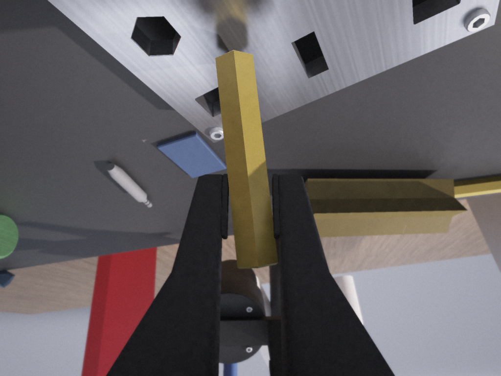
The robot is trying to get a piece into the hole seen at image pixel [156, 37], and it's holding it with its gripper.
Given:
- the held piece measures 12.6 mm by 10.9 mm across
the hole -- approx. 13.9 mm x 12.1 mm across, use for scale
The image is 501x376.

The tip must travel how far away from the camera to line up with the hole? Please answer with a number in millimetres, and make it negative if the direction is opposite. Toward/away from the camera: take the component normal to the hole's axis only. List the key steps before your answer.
Tip at (234, 60), hole at (156, 37)
Gap along the axis ≈ 5.5 mm
Pushed straight in, it lands at (233, 48)
Its miss has a component of 5.5 px away from the camera
Scale that way ≈ 2.99 px/mm
Offset = 5.5 / 2.99 = 1.8 mm
=> -1.8
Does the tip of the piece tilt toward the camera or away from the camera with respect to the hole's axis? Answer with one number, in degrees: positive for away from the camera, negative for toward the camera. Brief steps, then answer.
If it were straight, the piece would be seen about 39° from end-on
It's seen about 60° from end-on
Its rear end leans 60 - 39 = 21° away from the camera, so its tip points toward the camera
=> -21
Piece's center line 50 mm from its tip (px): (253, 228)
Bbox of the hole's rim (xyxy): [132, 17, 179, 55]
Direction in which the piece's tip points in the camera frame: [-0.11, -0.99, 0.12]
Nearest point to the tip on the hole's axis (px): (155, 50)
